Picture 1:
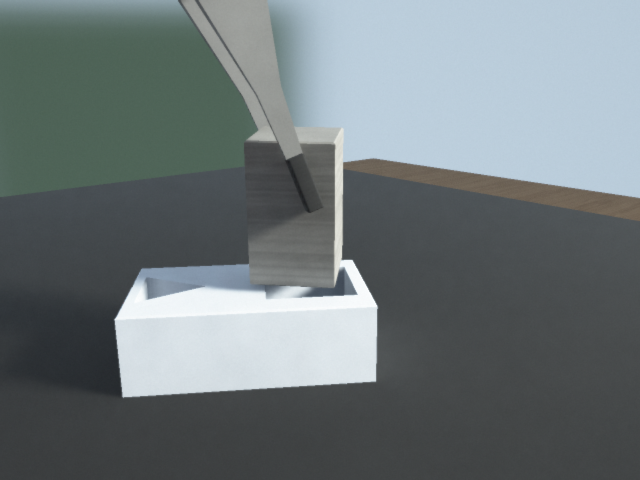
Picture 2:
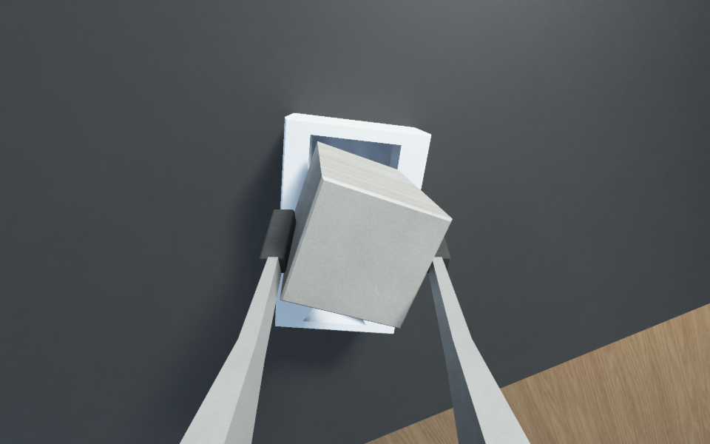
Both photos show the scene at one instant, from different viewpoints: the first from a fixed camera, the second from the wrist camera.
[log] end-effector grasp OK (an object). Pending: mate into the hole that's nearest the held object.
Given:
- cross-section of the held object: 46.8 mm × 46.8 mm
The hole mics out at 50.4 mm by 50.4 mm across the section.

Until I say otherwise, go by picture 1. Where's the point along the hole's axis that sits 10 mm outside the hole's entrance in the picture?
(307, 265)
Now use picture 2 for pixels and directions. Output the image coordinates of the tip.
(344, 195)
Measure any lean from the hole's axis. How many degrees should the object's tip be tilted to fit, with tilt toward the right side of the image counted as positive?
4°
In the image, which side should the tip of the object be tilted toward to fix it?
Right
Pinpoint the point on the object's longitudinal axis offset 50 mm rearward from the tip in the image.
(354, 228)
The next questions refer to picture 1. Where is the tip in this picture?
(298, 270)
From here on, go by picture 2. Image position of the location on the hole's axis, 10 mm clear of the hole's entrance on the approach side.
(351, 189)
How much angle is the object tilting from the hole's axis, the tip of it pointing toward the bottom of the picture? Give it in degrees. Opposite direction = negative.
-1
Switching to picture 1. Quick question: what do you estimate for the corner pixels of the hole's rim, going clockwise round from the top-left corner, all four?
(263, 270), (344, 266), (358, 295), (265, 299)
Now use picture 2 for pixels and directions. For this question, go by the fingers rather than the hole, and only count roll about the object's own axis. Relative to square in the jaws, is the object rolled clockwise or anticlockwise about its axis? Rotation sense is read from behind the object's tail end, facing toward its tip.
Clockwise
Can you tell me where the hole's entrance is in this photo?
(351, 184)
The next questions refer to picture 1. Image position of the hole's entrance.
(308, 281)
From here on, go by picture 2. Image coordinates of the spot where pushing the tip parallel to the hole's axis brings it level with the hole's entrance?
(344, 192)
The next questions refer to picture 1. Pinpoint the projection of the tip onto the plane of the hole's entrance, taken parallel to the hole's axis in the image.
(298, 280)
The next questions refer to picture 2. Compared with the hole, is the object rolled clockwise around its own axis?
Yes
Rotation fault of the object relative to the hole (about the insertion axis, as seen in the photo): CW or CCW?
CW
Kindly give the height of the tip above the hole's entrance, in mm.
5.8 mm
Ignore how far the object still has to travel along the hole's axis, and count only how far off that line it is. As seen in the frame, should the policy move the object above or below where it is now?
Above
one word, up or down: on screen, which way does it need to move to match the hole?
up
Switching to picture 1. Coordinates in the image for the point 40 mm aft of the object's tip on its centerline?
(297, 204)
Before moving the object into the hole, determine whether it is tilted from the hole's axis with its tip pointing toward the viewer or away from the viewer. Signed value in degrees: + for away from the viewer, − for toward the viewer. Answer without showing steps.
4
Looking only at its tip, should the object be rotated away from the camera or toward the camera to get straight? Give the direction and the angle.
Toward the camera, 4°
